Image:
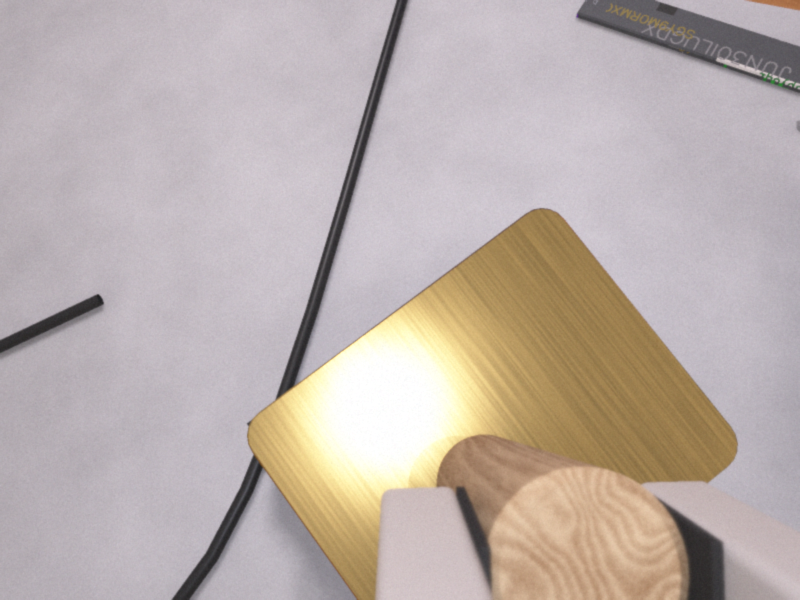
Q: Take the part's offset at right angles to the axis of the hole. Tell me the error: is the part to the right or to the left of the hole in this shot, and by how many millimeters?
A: To the right, 5.3 millimeters

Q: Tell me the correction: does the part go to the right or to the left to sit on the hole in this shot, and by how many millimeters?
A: To the left, 5.3 millimeters

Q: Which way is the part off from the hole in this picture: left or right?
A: right

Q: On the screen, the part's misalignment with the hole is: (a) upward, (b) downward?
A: (a) upward

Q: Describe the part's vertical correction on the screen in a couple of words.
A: Move it down

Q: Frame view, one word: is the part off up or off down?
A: up
